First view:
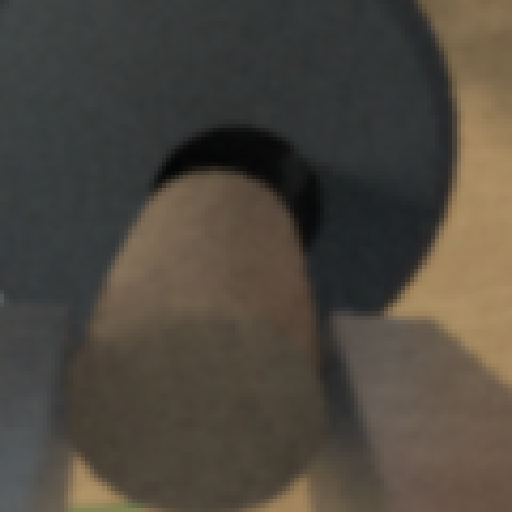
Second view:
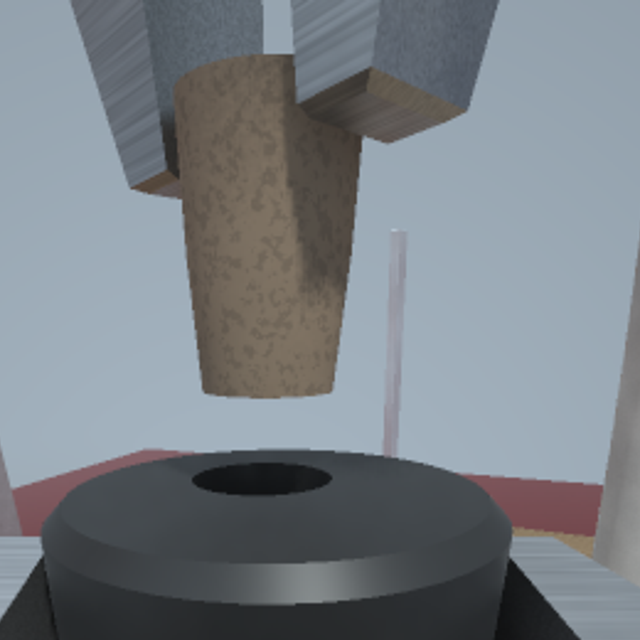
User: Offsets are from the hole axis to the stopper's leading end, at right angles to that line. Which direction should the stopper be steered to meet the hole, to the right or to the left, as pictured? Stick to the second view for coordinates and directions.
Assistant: It should be steered to the left.
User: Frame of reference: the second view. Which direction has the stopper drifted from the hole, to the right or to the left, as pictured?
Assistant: It has drifted to the right.
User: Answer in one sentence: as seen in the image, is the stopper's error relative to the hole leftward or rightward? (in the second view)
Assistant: Its error is rightward.
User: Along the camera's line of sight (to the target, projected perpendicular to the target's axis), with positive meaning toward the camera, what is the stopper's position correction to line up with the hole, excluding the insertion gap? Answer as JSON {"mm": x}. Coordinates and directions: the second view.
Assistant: {"mm": -1}
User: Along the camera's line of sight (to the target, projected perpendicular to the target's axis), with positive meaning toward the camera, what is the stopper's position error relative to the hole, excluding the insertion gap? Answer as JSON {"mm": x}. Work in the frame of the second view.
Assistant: {"mm": 1}
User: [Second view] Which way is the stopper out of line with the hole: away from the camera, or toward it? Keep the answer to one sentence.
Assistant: It is out of line toward the camera.
